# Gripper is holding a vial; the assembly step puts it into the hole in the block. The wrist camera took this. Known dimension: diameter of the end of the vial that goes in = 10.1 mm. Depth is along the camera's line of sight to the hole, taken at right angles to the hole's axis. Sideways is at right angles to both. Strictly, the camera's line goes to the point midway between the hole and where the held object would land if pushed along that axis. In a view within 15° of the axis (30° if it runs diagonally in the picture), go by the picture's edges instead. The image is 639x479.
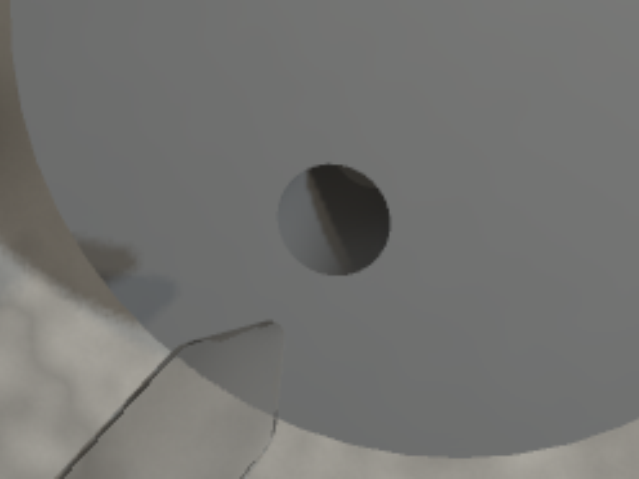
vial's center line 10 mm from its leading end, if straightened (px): [229, 411]
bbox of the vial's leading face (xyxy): [256, 320, 285, 350]
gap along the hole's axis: 18 mm

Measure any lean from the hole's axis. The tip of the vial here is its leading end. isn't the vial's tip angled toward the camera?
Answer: yes

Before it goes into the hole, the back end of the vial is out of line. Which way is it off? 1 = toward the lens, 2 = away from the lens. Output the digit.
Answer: 2
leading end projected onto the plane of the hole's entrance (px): [327, 230]

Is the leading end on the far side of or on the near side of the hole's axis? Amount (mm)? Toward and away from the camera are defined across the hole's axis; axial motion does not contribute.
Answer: 1 mm to the far side

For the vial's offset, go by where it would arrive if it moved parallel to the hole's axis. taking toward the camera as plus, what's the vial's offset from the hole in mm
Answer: -1 mm
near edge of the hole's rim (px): [359, 171]
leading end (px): [270, 335]

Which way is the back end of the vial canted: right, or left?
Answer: It's canted left.
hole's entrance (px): [333, 220]
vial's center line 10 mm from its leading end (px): [208, 412]
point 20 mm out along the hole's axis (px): [269, 339]
